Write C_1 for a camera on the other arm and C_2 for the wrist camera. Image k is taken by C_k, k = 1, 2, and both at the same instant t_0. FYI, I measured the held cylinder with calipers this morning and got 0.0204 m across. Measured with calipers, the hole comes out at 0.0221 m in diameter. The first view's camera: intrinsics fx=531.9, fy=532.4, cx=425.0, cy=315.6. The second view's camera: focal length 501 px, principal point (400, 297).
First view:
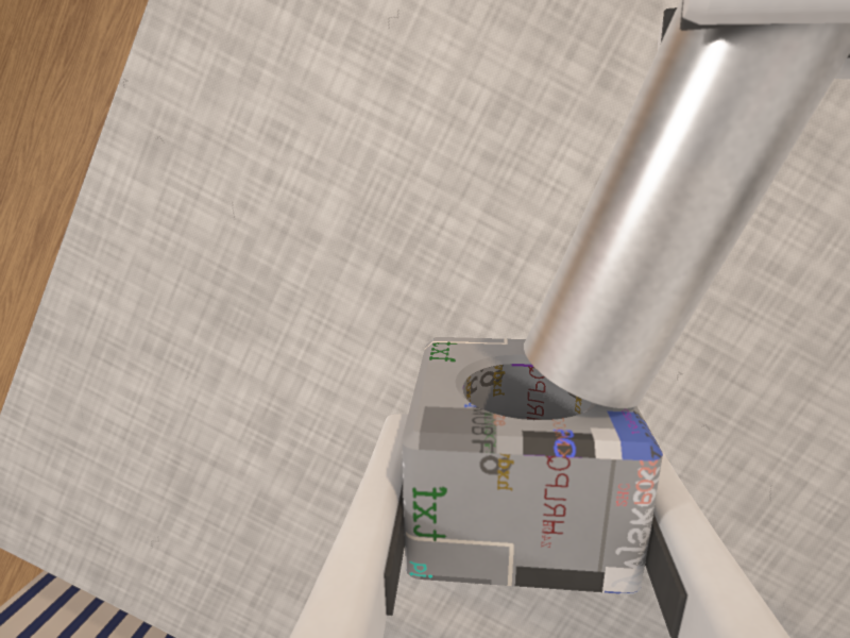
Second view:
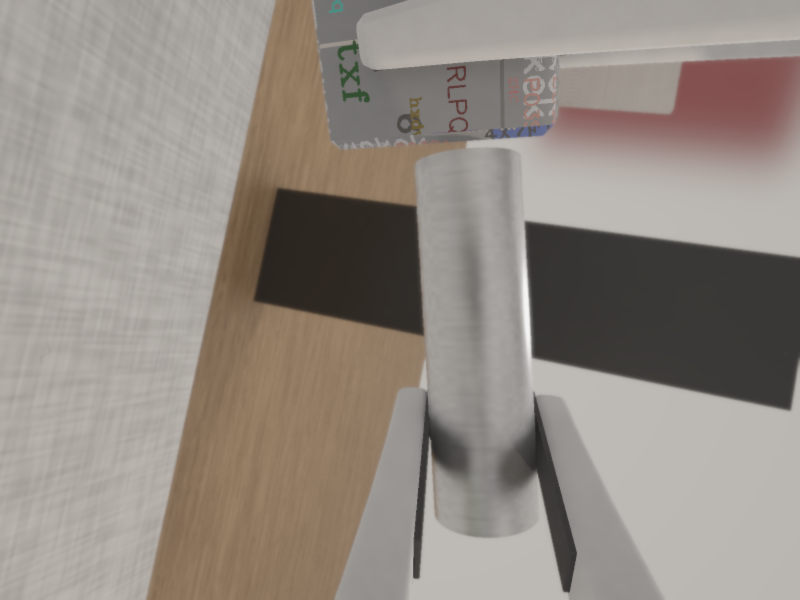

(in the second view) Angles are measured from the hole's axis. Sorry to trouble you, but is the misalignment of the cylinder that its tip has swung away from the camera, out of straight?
Yes

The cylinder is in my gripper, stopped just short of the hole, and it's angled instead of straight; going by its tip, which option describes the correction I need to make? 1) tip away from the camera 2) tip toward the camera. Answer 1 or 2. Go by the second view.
2

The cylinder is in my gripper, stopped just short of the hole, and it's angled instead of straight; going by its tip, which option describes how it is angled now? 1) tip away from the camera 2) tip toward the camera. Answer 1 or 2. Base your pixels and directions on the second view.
1

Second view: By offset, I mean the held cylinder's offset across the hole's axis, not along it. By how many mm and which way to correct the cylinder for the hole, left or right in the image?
1.0 mm left

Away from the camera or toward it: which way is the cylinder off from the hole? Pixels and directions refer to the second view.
toward
